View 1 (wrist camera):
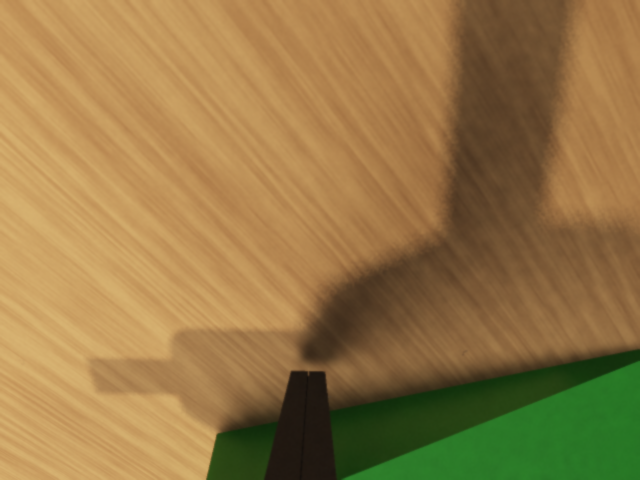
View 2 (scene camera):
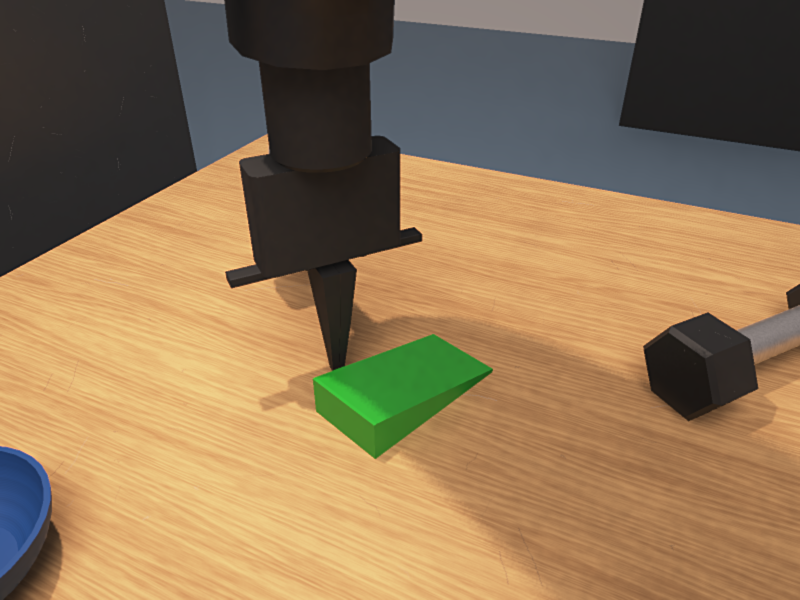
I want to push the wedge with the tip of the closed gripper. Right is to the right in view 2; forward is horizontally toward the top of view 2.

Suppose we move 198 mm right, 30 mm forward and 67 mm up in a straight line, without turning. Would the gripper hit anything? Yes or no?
Yes
